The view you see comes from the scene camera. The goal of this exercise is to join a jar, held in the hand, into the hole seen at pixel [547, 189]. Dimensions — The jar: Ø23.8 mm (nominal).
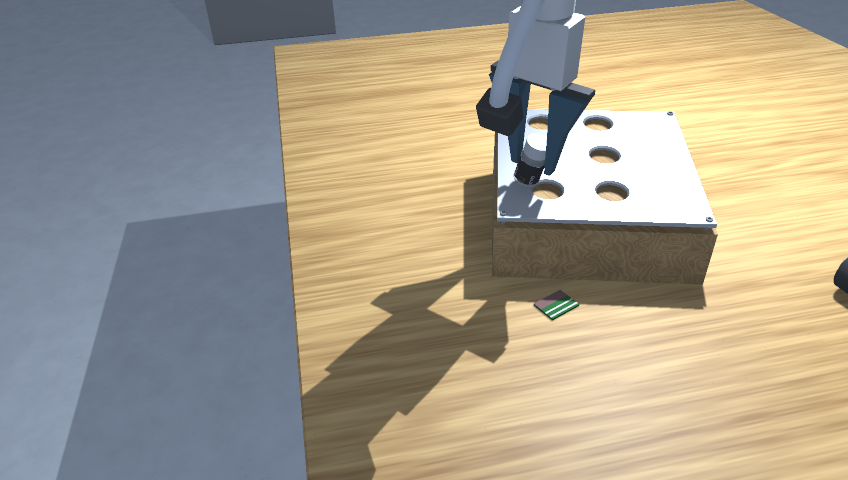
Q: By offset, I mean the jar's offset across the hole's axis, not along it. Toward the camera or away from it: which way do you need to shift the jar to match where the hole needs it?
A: Toward

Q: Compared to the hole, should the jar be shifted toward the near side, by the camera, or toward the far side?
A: Toward the near side, 5.6 mm.

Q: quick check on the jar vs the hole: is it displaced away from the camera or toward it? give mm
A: away from the camera, 5.6 mm

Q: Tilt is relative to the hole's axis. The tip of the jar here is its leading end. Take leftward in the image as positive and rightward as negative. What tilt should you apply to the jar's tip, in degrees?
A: -12°

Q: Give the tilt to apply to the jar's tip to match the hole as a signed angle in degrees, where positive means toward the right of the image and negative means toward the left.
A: +12°

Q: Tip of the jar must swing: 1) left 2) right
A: 2

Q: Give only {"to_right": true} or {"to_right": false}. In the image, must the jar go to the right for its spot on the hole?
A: {"to_right": true}

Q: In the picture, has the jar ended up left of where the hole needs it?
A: Yes

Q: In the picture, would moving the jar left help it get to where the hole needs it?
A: No

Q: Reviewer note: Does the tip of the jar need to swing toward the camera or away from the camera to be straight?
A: The tip needs to swing 6° toward the camera.
